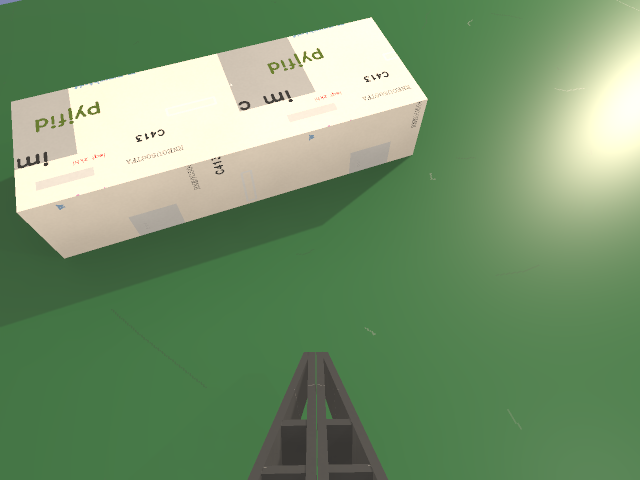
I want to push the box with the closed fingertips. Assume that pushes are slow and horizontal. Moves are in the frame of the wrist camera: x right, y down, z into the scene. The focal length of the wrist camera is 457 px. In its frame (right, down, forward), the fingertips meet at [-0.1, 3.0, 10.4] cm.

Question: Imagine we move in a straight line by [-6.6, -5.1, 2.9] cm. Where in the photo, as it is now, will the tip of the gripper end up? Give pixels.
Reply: [90, 166]

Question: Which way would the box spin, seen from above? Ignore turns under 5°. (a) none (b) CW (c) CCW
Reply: b

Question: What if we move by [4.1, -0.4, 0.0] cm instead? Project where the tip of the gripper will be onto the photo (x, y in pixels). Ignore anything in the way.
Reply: [497, 350]

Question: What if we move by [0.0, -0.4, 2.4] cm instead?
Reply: [316, 330]

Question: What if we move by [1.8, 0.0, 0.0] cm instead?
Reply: [395, 369]

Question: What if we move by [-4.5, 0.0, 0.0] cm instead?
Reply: [120, 369]

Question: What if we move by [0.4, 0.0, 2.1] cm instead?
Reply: [329, 348]

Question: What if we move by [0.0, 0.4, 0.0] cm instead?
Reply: [315, 388]
